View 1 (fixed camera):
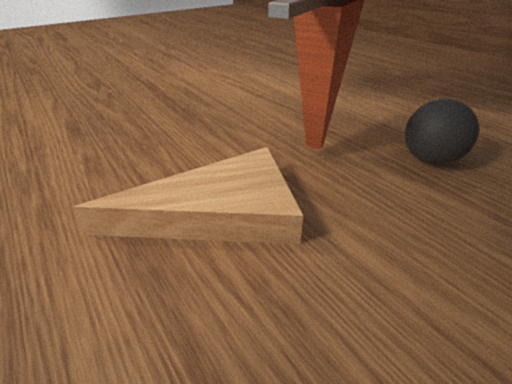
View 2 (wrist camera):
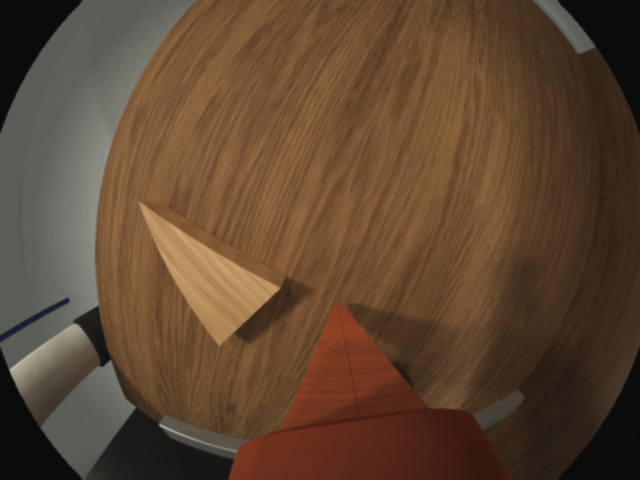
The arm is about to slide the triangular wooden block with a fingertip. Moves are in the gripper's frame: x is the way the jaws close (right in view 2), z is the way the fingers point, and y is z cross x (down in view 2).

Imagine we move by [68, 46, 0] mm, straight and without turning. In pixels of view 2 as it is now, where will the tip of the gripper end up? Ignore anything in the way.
[418, 350]

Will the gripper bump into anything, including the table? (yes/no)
no
